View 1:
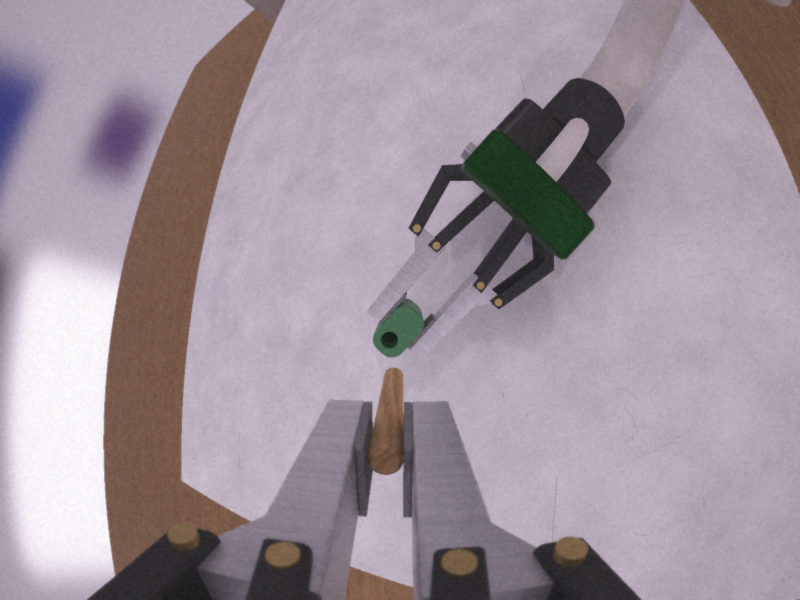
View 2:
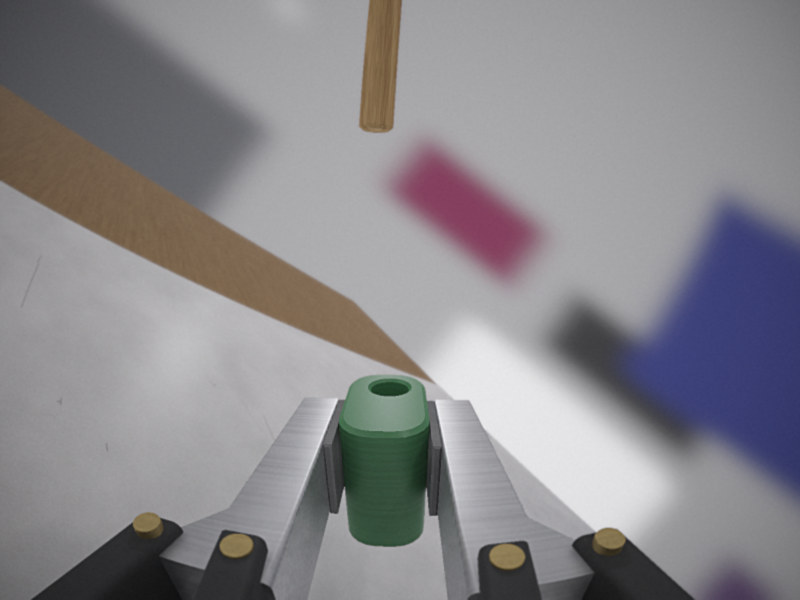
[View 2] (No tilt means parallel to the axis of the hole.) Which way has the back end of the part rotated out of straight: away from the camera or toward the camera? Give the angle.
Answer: Toward the camera, 4.1°
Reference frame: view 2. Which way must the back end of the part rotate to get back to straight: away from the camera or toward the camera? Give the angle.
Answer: Away from the camera, 4.1°
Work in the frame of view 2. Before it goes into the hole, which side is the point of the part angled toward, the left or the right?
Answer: It's angled toward the left.
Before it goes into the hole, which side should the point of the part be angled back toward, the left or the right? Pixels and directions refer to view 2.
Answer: It should be angled back toward the right.
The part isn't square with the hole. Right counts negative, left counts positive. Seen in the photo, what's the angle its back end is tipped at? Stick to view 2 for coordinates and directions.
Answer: -2.9°
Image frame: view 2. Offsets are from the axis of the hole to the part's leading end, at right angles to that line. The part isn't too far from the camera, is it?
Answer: No, it isn't.
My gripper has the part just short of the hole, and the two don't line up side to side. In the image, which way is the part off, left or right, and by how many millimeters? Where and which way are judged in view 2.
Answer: Left, 3.4 mm
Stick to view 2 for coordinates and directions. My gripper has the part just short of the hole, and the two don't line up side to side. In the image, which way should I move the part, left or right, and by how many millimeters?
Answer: Right, 3.4 mm
